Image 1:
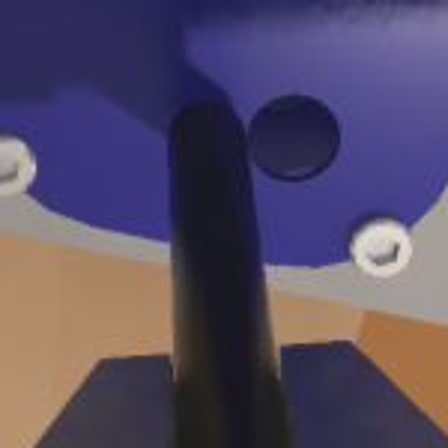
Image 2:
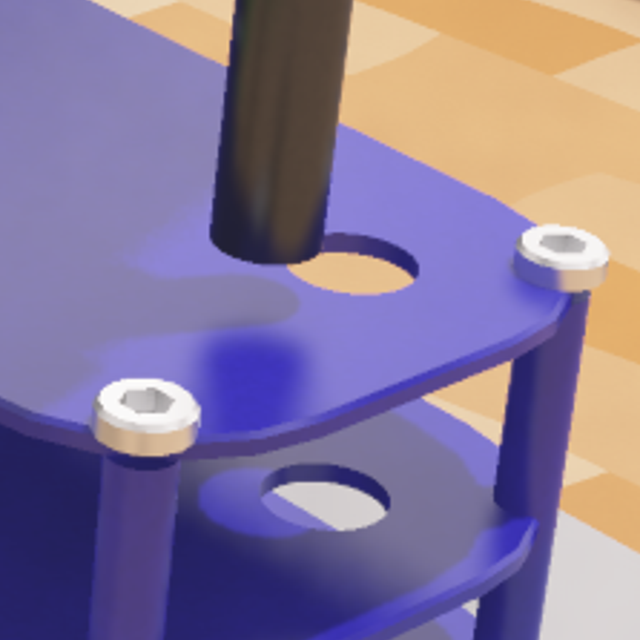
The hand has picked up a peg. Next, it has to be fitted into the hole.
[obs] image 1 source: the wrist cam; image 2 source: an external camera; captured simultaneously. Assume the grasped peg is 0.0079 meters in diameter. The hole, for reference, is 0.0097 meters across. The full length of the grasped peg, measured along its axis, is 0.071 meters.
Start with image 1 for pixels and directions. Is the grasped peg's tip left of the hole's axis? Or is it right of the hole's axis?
left

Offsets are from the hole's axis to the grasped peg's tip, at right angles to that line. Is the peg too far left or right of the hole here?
left

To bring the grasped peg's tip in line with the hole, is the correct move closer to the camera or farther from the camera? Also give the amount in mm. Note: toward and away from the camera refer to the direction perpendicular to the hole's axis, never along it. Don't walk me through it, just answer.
farther, 3 mm

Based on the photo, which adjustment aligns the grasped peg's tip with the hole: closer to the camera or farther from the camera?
farther

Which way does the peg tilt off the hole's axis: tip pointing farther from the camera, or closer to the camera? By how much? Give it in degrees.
closer, 1°
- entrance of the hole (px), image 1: [293, 138]
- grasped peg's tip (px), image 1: [206, 137]
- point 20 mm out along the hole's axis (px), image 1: [310, 220]
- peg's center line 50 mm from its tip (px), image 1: [228, 403]
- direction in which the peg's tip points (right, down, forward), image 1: [-0.01, -0.38, 0.93]
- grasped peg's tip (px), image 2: [266, 239]
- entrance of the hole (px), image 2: [351, 263]
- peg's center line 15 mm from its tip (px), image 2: [289, 39]
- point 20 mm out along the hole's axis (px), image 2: [381, 2]
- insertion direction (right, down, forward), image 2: [-0.11, 0.90, 0.42]
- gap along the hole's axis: 4 mm
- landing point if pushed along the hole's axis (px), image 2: [260, 297]
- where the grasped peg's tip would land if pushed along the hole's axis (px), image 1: [205, 121]
